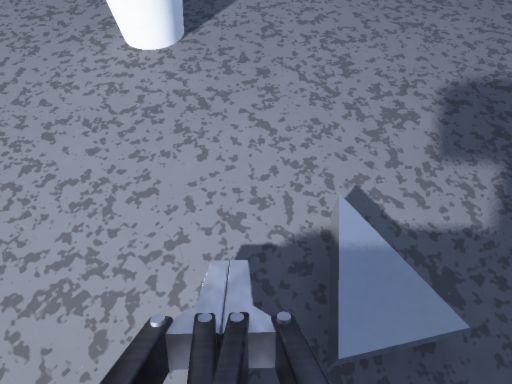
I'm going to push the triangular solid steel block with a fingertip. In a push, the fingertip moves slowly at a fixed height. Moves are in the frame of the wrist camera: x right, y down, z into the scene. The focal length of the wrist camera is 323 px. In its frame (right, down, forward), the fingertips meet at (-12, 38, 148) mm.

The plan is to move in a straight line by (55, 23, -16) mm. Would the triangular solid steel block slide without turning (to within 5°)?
No

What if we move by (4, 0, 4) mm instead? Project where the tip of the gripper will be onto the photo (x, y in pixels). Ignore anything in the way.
(238, 271)

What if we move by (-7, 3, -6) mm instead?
(213, 283)

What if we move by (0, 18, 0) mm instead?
(230, 313)

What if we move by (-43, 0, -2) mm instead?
(134, 274)
